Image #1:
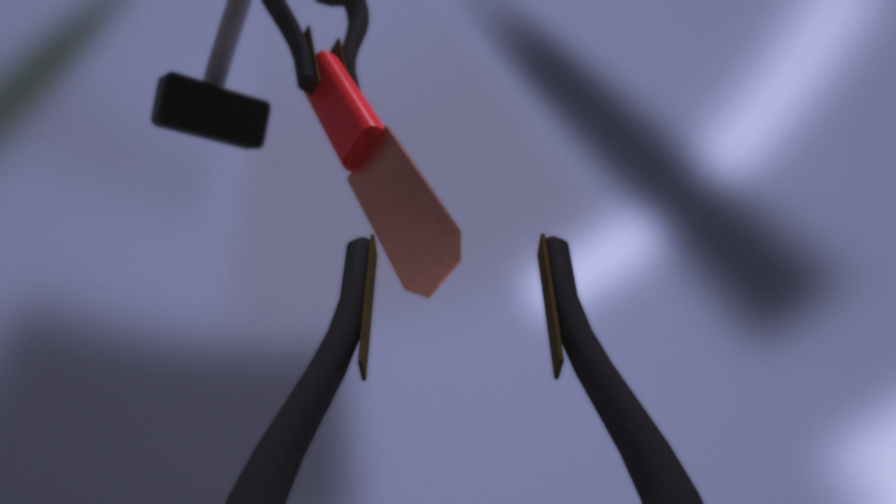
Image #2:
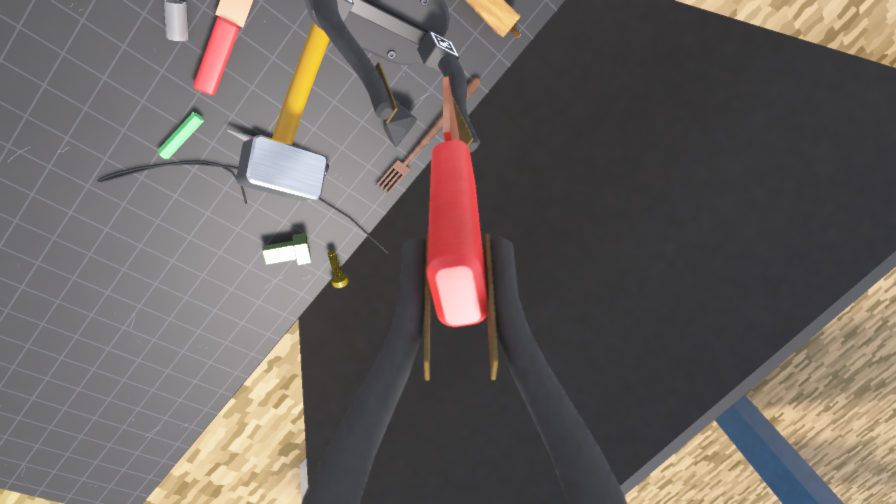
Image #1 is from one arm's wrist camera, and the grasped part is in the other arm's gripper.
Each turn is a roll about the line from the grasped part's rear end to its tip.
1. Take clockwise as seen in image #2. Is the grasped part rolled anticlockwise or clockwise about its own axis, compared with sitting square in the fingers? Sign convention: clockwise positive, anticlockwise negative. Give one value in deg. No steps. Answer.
-10
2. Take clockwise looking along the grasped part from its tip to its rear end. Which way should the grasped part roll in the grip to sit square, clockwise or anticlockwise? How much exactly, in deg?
10 degrees anticlockwise
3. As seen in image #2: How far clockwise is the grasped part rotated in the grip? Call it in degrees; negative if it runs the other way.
-10
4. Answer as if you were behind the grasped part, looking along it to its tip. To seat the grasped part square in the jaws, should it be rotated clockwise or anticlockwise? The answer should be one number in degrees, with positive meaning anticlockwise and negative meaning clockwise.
-10
